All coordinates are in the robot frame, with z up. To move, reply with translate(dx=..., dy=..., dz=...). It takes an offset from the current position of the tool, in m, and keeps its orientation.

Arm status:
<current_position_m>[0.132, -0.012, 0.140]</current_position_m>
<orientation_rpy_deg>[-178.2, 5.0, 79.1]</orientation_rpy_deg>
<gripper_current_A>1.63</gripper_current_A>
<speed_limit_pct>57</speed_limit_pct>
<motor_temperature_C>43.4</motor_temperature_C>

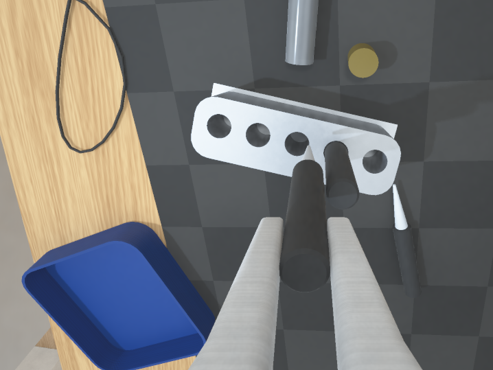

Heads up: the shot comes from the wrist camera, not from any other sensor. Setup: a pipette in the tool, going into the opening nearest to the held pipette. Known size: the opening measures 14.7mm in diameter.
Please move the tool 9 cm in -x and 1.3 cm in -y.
translate(dx=-0.090, dy=-0.013, dz=0.000)
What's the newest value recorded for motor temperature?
43.4 C
